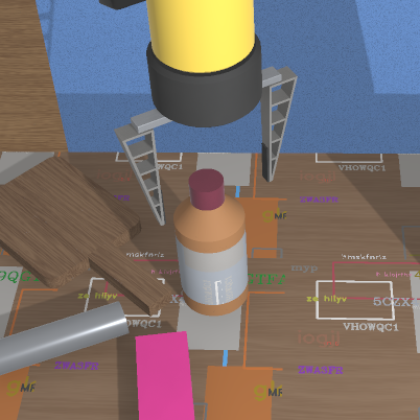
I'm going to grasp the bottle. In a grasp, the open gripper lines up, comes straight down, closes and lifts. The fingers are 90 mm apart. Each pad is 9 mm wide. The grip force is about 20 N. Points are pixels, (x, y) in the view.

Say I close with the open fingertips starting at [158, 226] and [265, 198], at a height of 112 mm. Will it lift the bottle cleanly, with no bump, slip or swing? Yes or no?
No
